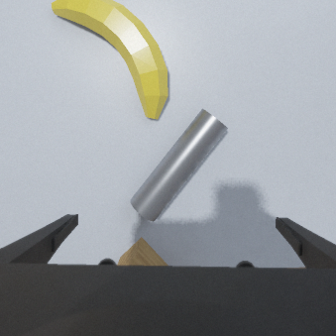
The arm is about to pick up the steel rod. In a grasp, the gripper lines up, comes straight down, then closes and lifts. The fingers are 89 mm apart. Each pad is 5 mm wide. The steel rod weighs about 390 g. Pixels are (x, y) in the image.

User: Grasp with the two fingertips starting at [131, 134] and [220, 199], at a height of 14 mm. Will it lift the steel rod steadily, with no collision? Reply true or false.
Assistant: true
